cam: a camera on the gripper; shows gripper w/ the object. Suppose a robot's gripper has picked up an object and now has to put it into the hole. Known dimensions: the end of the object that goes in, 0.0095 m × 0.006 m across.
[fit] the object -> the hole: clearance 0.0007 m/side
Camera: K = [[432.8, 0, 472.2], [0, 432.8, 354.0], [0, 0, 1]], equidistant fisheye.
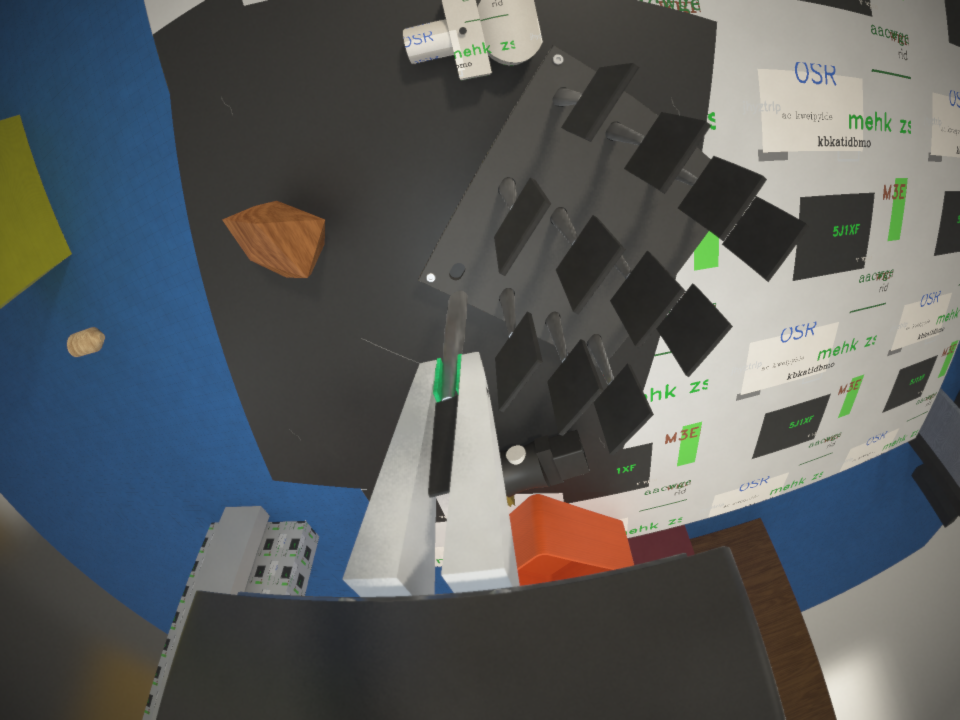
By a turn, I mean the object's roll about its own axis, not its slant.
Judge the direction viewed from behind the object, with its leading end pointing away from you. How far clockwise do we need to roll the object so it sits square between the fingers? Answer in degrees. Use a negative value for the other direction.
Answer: +12
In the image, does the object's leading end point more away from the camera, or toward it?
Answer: Away
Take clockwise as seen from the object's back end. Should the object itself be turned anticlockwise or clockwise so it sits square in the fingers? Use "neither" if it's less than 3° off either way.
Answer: Clockwise
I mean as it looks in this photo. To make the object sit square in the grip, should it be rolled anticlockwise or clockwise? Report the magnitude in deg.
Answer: Clockwise, 12°
